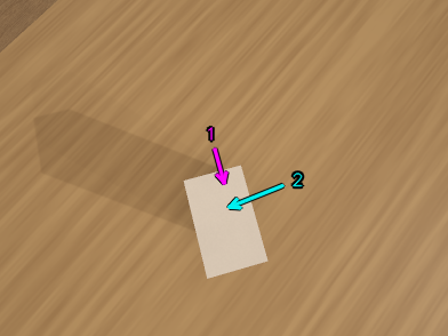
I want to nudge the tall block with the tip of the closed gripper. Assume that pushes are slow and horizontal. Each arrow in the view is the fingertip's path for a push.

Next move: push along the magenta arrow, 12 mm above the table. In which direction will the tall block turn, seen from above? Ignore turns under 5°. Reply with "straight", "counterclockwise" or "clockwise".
clockwise
